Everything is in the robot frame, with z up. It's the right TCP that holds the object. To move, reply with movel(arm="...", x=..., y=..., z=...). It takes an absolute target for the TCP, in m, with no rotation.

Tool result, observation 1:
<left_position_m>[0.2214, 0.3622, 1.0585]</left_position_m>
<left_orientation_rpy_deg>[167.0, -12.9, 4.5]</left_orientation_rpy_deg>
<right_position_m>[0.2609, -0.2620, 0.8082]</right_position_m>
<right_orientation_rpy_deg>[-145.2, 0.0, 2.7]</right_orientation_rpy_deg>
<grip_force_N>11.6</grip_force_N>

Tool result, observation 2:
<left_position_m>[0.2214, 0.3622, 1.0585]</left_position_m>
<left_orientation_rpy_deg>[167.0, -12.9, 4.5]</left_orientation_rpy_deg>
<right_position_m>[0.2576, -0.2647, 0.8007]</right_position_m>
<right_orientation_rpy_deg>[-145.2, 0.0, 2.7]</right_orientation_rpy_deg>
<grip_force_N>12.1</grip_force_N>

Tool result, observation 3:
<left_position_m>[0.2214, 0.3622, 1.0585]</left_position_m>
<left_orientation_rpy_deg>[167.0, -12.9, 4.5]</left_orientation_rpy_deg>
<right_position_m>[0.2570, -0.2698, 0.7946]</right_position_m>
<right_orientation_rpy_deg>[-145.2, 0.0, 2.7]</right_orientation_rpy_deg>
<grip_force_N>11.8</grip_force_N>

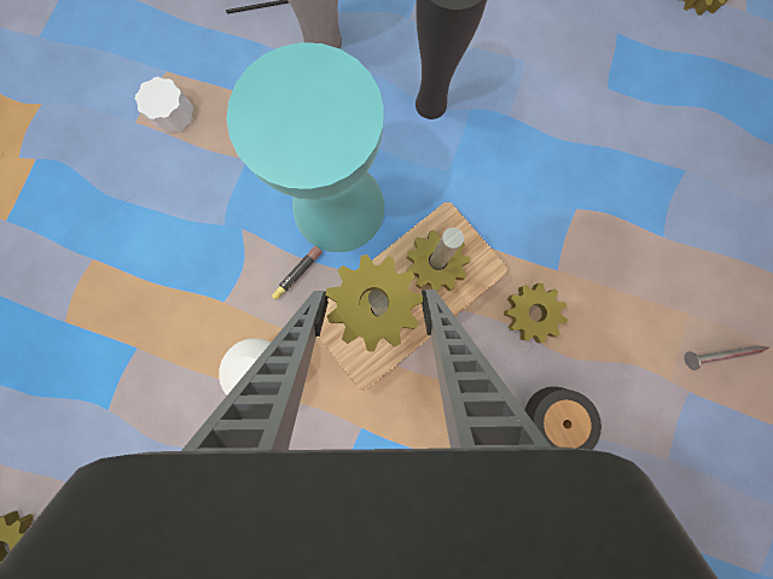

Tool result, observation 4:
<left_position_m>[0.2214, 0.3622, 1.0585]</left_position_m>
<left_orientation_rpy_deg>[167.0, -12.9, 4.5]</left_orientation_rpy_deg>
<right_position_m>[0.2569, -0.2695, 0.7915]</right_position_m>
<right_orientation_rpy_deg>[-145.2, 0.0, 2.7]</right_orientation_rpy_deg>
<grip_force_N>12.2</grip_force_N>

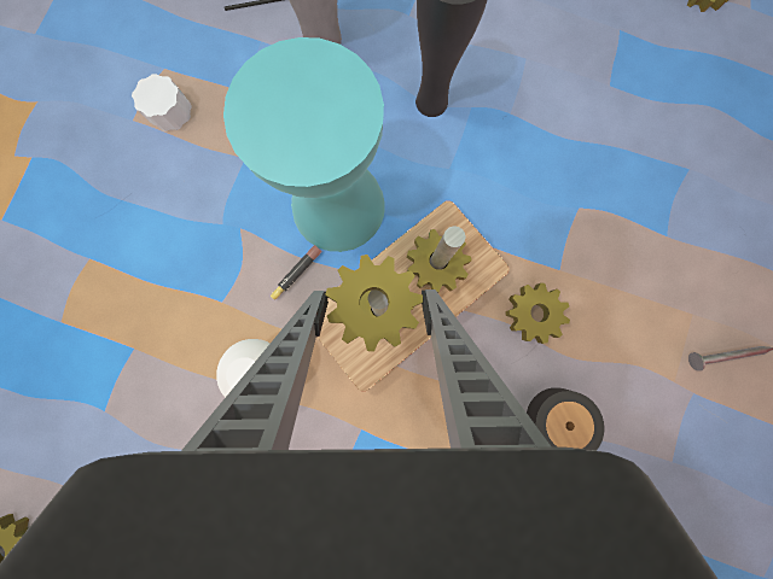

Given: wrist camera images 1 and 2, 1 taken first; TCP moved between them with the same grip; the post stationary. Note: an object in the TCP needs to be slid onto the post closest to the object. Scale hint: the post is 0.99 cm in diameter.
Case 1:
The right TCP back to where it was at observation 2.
movel(arm="right", x=0.2576, y=-0.2647, z=0.8007)
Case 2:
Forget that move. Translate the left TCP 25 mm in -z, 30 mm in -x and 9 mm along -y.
movel(arm="left", x=0.1914, y=0.3532, z=1.0335)
